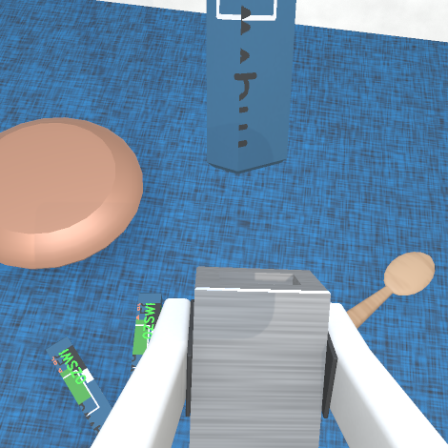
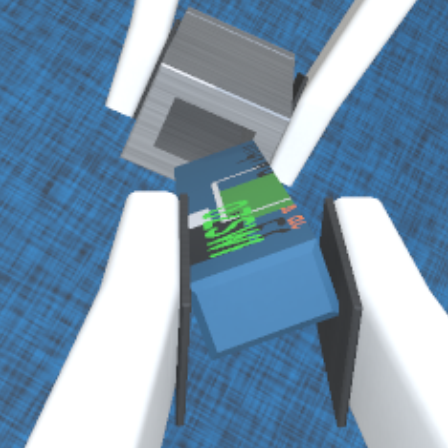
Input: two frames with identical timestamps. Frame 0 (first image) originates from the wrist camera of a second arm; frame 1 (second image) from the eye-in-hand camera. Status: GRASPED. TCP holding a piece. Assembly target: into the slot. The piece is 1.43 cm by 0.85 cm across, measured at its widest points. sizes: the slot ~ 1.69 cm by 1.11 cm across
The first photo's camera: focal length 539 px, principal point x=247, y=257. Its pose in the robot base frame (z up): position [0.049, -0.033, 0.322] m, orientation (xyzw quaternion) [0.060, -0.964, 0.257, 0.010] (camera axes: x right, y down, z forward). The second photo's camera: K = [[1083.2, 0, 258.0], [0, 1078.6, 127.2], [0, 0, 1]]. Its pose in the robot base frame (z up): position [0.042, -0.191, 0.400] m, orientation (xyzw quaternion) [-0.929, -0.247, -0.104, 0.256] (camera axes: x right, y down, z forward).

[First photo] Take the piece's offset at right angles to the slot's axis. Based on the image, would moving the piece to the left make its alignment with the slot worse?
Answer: Yes

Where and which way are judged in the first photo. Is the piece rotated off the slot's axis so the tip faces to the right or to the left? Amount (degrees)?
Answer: 1° right

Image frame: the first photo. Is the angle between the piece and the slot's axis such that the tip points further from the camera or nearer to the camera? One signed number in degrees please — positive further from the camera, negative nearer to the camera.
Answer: 14

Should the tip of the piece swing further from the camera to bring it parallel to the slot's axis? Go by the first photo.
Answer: no

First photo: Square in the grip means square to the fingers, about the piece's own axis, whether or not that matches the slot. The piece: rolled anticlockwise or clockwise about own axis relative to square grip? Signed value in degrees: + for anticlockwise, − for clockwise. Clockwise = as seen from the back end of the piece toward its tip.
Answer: 22

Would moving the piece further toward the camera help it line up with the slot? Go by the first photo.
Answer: No

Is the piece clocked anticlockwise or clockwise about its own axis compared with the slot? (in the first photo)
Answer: anticlockwise

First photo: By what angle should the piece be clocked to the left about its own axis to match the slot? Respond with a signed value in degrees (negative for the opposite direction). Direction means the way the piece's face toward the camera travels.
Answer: 43
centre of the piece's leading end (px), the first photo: x=247, y=165
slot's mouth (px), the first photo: x=258, y=277
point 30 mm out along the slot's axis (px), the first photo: x=266, y=135
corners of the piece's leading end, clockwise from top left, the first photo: x=213, y=167, x=256, y=156, x=280, y=163, x=237, y=174
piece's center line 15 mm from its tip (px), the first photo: x=249, y=87
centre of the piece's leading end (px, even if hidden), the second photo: x=221, y=175
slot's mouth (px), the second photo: x=204, y=139
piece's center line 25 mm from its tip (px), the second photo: x=231, y=203
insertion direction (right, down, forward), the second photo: [0.05, -0.33, 0.94]
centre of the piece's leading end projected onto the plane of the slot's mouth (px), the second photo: x=231, y=129
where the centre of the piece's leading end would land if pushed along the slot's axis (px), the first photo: x=241, y=281
